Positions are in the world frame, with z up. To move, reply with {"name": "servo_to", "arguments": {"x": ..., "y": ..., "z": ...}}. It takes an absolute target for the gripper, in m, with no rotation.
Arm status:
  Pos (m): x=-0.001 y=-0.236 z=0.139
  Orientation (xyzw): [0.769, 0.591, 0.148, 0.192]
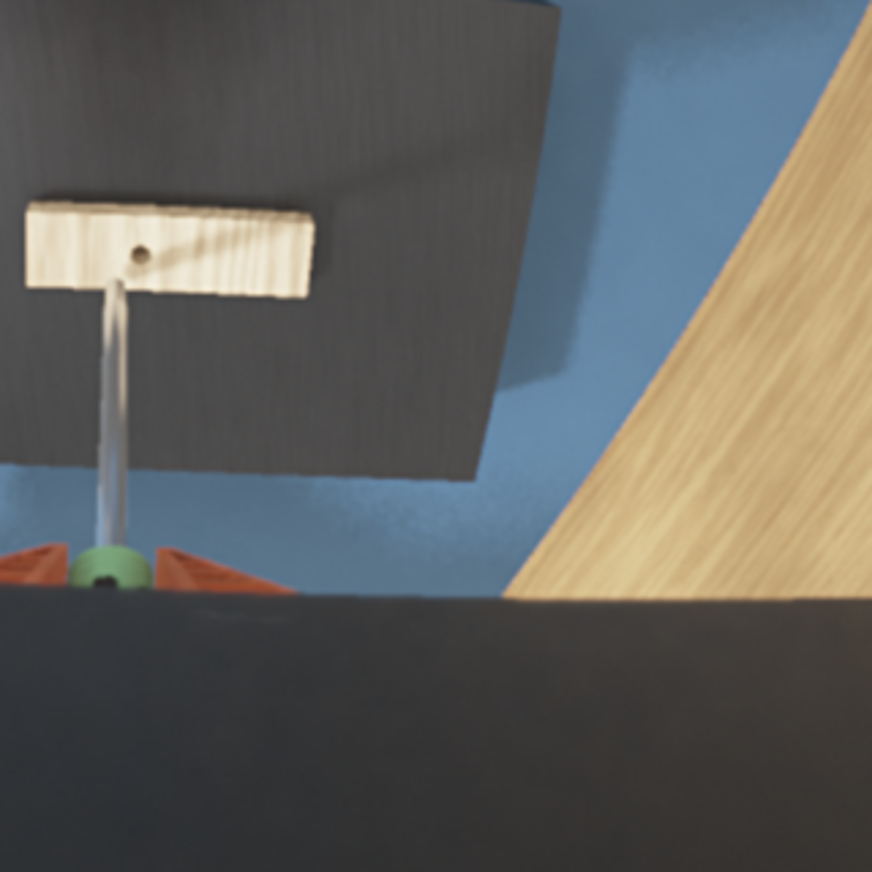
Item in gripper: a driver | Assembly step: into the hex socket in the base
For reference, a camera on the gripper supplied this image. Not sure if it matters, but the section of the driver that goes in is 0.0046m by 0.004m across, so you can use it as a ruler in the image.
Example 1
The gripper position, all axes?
x=-0.001 y=-0.236 z=0.139
